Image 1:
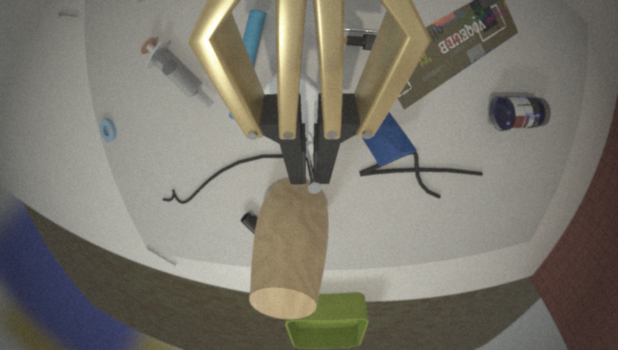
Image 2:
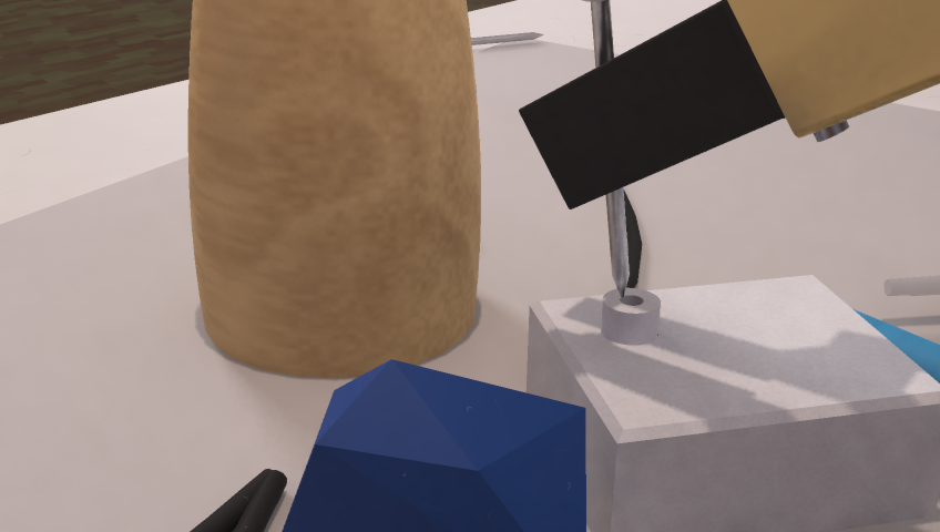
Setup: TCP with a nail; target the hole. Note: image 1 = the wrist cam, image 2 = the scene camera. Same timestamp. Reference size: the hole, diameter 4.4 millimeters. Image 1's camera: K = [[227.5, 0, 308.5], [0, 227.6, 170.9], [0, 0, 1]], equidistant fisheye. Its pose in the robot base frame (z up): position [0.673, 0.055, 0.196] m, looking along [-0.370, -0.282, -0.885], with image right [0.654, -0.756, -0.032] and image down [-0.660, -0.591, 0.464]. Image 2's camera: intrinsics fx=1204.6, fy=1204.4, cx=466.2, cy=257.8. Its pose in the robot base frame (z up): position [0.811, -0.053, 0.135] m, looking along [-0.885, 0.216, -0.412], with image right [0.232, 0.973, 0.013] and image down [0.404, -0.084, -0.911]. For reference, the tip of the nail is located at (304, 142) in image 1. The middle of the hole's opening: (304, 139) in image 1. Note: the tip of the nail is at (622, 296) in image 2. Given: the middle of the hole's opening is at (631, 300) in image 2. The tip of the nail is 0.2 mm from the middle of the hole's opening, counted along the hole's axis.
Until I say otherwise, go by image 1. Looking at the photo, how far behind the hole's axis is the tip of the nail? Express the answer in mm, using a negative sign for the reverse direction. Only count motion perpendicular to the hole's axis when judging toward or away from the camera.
1.9
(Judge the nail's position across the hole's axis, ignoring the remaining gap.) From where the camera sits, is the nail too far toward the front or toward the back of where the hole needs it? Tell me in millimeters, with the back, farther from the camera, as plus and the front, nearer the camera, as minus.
+1.9 mm
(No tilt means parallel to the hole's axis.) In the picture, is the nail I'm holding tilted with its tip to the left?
Yes
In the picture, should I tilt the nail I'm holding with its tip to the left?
No
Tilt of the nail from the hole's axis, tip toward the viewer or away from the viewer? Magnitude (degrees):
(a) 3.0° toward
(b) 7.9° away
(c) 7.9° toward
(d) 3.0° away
a
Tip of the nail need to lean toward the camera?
No
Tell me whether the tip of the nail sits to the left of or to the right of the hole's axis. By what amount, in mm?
0.4 mm right
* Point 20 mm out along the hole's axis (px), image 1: (303, 149)
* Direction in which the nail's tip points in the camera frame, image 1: [-0.10, -0.52, 0.85]
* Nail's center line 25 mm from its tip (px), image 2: (613, 174)
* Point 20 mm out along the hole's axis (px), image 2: (639, 199)
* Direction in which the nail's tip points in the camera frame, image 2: [0.12, 0.87, 0.47]
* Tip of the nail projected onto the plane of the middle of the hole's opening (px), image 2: (622, 297)
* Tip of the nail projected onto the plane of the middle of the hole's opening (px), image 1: (304, 142)
